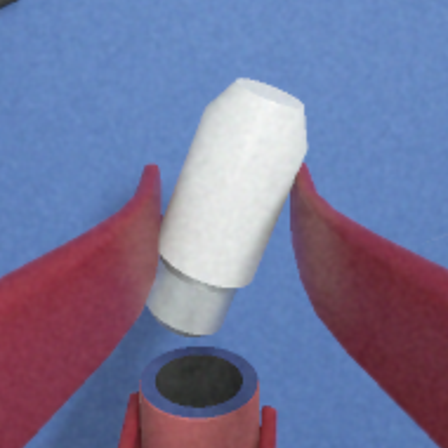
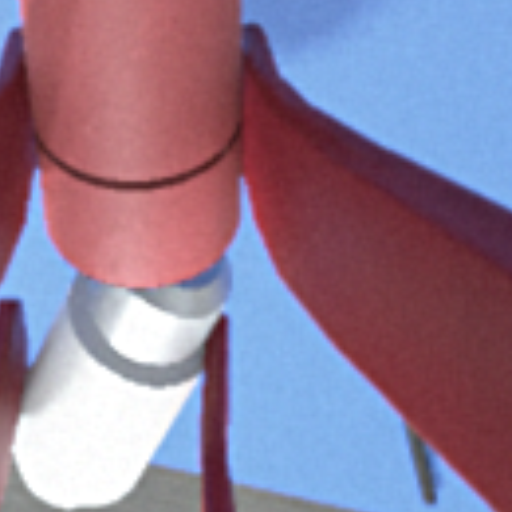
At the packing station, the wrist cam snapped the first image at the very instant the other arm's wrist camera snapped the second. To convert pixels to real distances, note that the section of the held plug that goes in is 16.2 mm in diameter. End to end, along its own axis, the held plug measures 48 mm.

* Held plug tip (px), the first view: (179, 318)
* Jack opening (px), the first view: (198, 379)
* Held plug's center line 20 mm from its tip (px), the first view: (215, 229)
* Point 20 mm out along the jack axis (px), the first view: (196, 284)
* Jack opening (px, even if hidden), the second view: (142, 208)
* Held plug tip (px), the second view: (178, 249)
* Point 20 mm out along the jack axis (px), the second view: (149, 322)
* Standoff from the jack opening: 11 mm
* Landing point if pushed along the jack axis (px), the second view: (176, 186)
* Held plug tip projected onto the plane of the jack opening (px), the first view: (180, 368)
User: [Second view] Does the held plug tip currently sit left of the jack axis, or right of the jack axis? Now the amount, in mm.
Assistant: 4 mm right
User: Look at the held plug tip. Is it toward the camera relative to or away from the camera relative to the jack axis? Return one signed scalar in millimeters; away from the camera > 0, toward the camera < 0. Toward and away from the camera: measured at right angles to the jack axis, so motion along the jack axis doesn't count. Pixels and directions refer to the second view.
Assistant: 3
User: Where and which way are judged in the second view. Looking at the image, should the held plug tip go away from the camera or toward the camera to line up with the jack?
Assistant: Toward
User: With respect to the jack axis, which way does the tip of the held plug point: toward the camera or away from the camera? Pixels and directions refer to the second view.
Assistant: Toward
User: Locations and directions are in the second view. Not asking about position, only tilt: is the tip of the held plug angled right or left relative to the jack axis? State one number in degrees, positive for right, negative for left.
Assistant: 21.5
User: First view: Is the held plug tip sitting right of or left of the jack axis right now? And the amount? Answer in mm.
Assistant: 3 mm left
